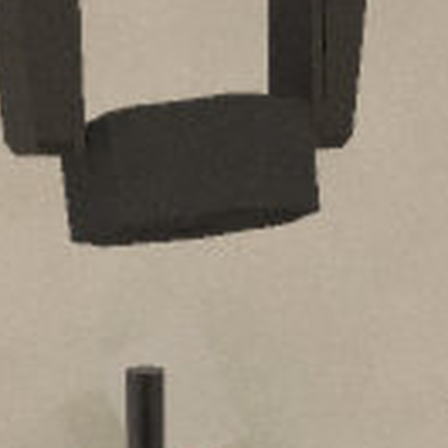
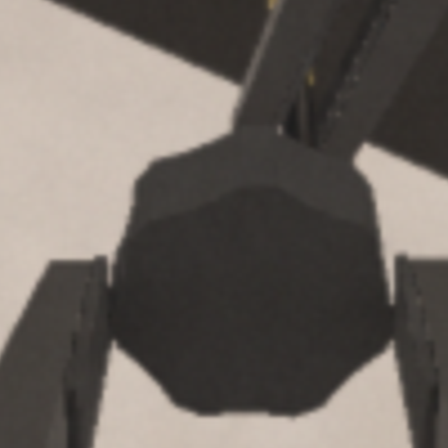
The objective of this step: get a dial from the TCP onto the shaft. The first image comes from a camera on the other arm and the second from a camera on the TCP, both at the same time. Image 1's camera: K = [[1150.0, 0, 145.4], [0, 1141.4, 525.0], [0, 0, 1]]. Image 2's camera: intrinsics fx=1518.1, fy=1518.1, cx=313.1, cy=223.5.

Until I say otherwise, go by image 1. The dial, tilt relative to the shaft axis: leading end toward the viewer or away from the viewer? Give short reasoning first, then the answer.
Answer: If it were straight, the dial would be seen about 84° from end-on
It's seen about 95° from end-on
Its rear end leans 95 - 84 = 11° away from the viewer, so its leading end points toward the viewer
So: Toward
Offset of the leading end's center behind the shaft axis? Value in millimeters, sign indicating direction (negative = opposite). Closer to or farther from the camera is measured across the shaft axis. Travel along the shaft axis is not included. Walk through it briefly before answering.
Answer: Image 1: leading end at (195, 229), shaft at (145, 370)
Image 2: leading end at (251, 244), shaft at (306, 195)
Let g be the gap along the axis, d the offset away from image 1's camera, and s the offset to the right in image 1
s ≈ 6.5 mm
In image 1 it looks 18.6 mm out along the axis: 0.98 g + 0.22 d = 18.6
In image 2 it looks 5.1 mm out along the axis: 0.31 g + 0.79 d - 0.52 s = 5.1
Solving: g = 18.2 mm, d = 3.6 mm
So: 3.6
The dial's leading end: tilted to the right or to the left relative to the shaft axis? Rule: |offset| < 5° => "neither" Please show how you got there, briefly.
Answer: Leading end at (195, 229)
10 mm back along its center line: (186, 151)
If it were straight, that would be at (196, 149)
The difference has a component of 9.3 px to the left
At about 7.72 px/mm, that's 9.3 / 7.72 = 1.2 mm
Its rear end leans asin(1.2 / 10) = 7° that way, so its leading end points to the right
So: Right
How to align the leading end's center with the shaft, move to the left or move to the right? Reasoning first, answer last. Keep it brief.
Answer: Leading end at (195, 229), shaft at (145, 370)
Gap along the axis ≈ 18.3 mm
Pushed straight on, it lands at (193, 364)
Its miss has a component of 47.6 px to the right
Scale that way ≈ 7.35 px/mm
Offset = 47.6 / 7.35 = 6.5 mm
So: Left
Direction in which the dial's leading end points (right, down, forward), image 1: [0.12, 0.98, 0.16]
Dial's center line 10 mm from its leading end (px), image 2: (252, 292)
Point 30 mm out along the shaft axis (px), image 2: (316, 278)
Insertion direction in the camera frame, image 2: [-0.04, -0.33, 0.94]
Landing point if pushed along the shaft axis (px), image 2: (250, 196)
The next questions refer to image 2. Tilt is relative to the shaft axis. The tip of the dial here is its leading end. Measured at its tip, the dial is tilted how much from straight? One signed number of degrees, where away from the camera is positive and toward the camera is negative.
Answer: -13°
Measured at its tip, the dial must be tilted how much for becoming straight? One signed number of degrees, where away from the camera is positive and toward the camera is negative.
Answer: +13°
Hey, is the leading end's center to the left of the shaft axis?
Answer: Yes
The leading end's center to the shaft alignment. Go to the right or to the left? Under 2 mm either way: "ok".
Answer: Right
